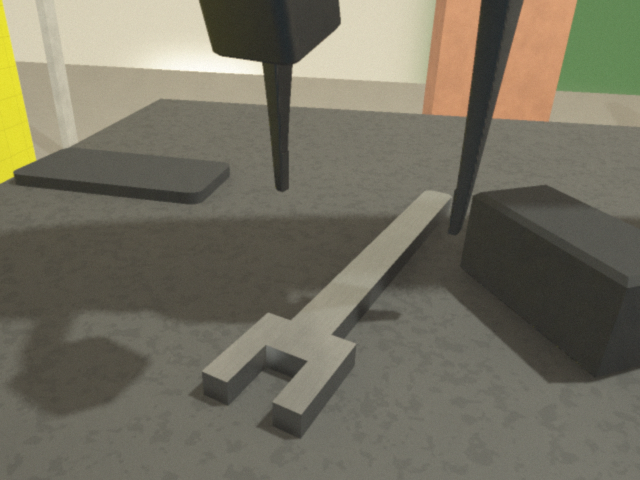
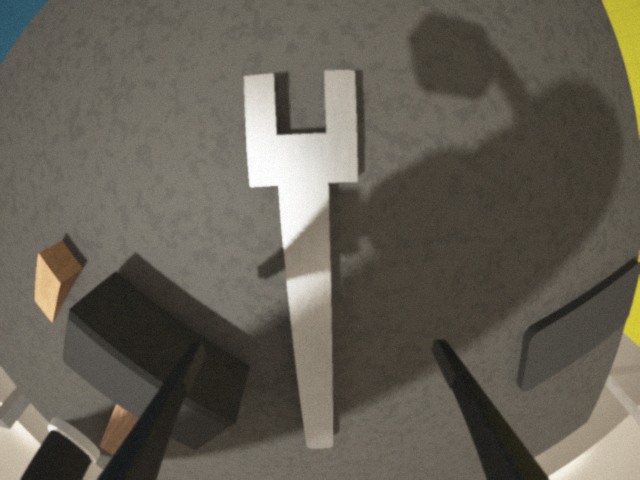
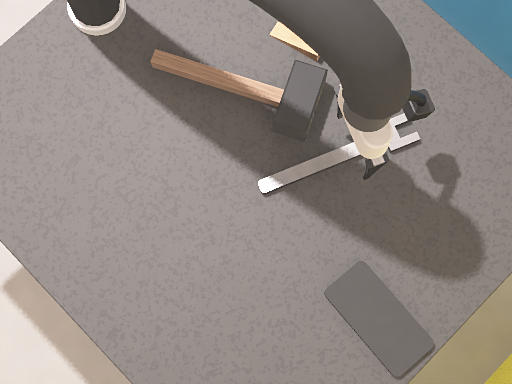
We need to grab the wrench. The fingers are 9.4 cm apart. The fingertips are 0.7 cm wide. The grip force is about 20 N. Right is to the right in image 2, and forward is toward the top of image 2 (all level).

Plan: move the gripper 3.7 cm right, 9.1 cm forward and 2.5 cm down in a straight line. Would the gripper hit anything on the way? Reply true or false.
false
